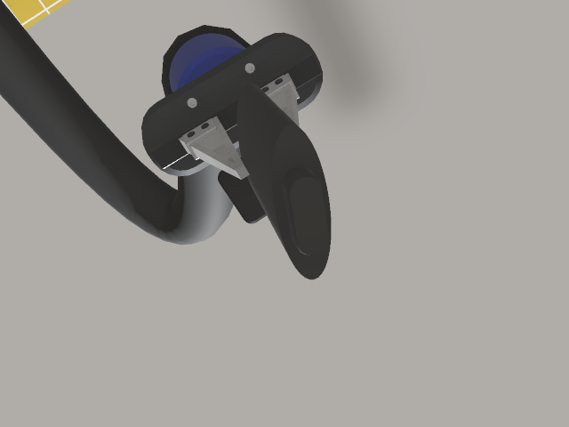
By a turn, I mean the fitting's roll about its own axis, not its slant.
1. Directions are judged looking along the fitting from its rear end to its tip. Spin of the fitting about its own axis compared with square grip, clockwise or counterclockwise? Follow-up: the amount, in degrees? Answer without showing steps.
Counterclockwise, 18.8°

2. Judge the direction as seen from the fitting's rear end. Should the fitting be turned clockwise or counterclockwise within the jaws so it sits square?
Clockwise
